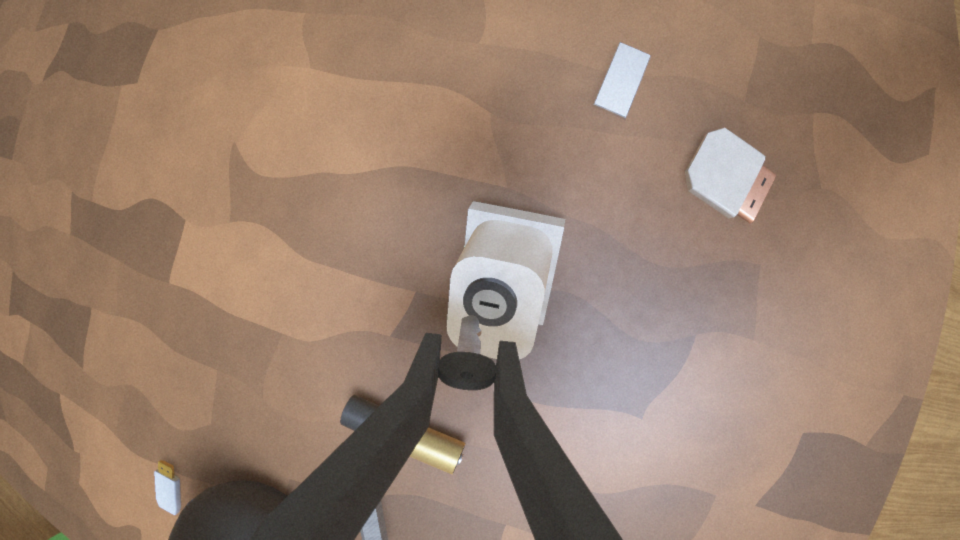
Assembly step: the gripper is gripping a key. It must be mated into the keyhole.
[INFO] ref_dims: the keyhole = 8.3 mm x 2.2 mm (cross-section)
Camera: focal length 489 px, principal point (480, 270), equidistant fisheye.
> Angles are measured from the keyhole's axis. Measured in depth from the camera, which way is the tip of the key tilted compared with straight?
Away from the camera
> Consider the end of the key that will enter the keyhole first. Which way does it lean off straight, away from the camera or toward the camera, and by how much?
Away from the camera, 13°
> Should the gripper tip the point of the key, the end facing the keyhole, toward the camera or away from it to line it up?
Toward the camera
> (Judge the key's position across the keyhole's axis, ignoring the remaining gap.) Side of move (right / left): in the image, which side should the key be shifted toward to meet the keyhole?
Right
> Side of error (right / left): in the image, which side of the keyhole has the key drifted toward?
Left
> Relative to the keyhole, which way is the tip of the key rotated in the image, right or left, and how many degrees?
Left, 7 degrees
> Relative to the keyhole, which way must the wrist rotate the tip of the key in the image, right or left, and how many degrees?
Right, 7 degrees
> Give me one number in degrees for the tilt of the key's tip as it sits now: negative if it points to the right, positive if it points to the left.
+7°
